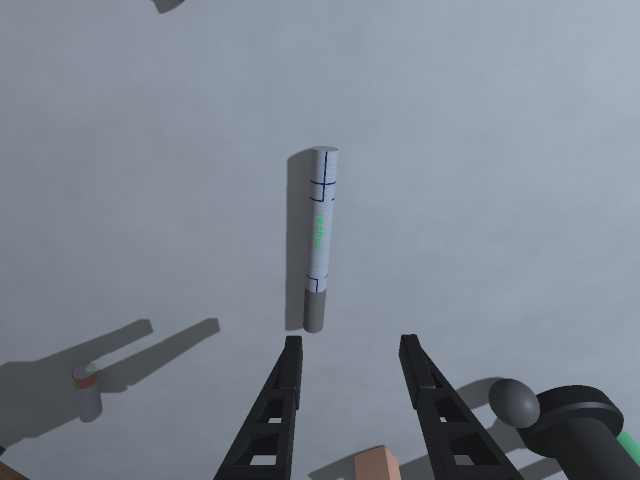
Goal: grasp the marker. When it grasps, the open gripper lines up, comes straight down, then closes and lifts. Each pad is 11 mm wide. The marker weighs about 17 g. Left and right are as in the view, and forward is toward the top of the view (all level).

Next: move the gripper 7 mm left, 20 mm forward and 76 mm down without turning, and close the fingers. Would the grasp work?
No.

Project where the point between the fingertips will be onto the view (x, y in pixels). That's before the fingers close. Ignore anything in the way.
[332, 231]

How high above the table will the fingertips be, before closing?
15 mm
